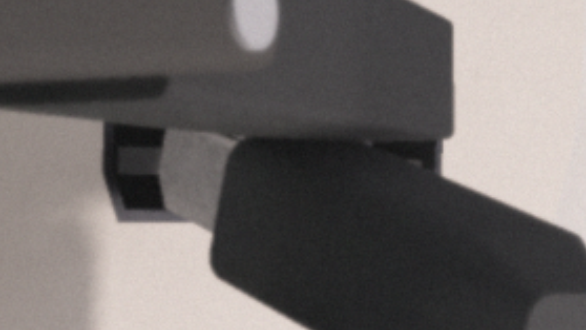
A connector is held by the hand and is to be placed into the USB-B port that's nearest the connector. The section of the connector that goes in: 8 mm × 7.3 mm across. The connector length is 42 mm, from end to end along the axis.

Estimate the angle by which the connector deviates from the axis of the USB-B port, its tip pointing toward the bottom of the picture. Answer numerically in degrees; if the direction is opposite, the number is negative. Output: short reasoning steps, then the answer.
Tip at (202, 164)
30 mm back along its center line: (443, 284)
If it were straight, that would be at (481, 184)
The difference has a component of 101.4 px toward the bottom of the picture
At about 14.57 px/mm, that's 101.4 / 14.57 = 7.0 mm
Its back end leans asin(7.0 / 30) = 13° that way, so its tip points toward the top of the picture
=> -13

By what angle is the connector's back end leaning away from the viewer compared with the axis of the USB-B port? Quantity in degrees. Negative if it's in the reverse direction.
-4
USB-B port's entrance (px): (157, 161)
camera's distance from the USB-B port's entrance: 13.7 cm
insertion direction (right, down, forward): [-0.79, -0.09, 0.60]
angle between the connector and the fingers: 67°
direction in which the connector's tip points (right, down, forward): [-0.71, -0.31, 0.63]
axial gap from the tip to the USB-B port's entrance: 5.7 mm
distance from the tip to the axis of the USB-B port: 0.0 mm
